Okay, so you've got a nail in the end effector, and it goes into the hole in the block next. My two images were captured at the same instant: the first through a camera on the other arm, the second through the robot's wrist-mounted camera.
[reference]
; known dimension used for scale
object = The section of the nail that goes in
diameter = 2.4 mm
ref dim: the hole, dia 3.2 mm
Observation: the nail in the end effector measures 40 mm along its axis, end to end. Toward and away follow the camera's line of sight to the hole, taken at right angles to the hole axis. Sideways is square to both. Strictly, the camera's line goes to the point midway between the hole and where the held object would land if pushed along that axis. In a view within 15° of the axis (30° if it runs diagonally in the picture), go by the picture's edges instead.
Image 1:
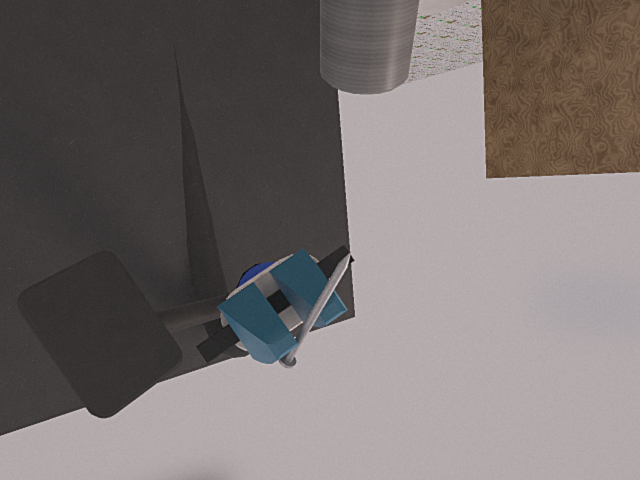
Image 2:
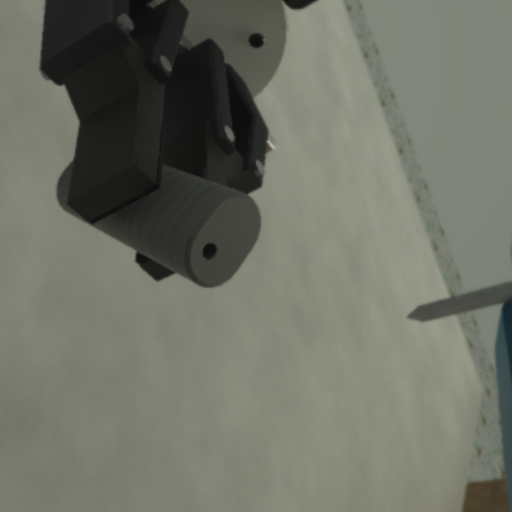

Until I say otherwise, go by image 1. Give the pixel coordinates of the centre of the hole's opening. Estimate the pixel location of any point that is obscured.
[351, 59]
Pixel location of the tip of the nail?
[349, 253]
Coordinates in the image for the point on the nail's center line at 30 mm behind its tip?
[300, 337]
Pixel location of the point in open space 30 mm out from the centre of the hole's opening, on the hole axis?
[344, 189]
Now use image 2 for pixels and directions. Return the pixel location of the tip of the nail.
[407, 317]
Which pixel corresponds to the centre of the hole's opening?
[209, 251]
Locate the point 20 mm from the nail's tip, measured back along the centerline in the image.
[498, 294]
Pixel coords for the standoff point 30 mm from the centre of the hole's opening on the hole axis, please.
[311, 299]
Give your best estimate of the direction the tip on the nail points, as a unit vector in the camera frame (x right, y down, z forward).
[-0.43, 0.42, 0.80]
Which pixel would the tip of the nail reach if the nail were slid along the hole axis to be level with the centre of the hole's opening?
[227, 238]
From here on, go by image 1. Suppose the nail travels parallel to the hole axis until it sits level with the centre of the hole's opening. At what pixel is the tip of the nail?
[362, 70]
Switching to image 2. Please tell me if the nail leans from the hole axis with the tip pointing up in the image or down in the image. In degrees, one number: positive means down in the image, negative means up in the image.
21
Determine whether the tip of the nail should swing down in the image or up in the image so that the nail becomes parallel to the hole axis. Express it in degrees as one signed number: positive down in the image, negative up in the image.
-21
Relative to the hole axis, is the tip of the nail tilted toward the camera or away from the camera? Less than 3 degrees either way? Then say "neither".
Away
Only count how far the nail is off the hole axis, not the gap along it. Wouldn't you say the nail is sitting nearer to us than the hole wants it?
No
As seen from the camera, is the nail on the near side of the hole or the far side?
far
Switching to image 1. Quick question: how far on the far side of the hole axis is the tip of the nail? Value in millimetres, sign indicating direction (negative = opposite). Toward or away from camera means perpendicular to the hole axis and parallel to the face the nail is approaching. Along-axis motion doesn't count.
-4
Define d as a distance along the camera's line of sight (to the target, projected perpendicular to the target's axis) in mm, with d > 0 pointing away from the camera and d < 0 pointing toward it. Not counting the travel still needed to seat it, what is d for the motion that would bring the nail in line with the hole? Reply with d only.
4
